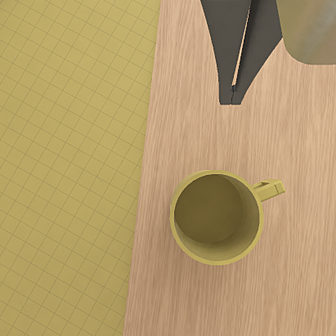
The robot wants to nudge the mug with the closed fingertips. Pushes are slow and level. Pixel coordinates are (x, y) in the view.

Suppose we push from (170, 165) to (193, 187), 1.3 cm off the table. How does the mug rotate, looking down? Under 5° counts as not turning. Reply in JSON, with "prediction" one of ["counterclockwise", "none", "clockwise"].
{"prediction": "none"}
